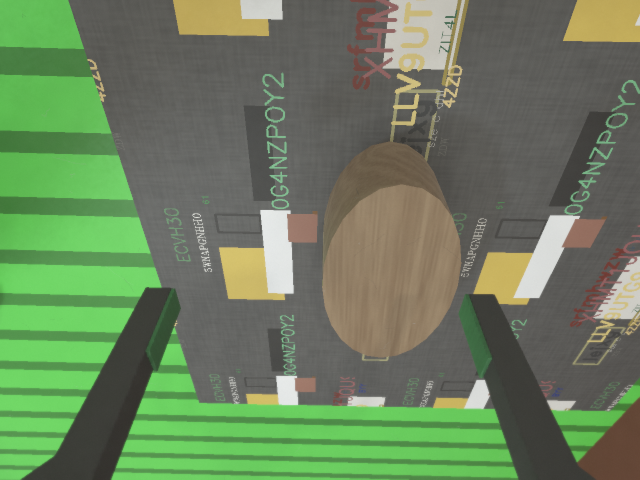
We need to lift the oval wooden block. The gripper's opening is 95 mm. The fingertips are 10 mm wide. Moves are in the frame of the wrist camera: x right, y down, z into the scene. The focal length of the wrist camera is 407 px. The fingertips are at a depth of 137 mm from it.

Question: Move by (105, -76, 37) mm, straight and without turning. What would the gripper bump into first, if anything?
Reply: Nothing

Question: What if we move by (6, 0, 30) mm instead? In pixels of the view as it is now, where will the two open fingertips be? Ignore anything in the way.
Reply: (217, 287) and (449, 292)

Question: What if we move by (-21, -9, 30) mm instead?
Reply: (152, 264) and (384, 269)
